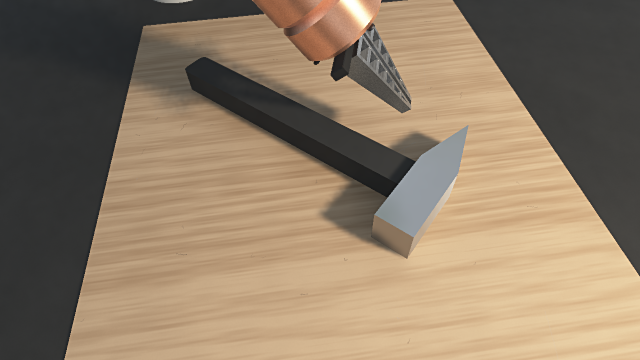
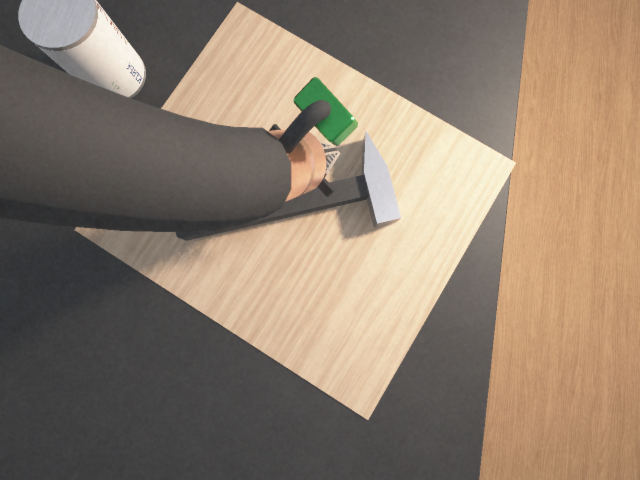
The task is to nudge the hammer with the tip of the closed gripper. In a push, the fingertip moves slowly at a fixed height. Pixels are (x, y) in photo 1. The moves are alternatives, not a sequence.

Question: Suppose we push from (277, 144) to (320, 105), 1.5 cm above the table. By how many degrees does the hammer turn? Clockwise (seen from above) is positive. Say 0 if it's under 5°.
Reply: 22

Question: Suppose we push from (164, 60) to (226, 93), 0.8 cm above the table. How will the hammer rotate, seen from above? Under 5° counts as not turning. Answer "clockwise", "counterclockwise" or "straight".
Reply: straight

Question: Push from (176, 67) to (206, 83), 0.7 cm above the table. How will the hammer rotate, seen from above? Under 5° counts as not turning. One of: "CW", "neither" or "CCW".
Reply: neither

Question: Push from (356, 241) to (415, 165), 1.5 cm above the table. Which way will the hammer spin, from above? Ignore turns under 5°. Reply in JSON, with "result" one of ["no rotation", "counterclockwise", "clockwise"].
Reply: {"result": "no rotation"}
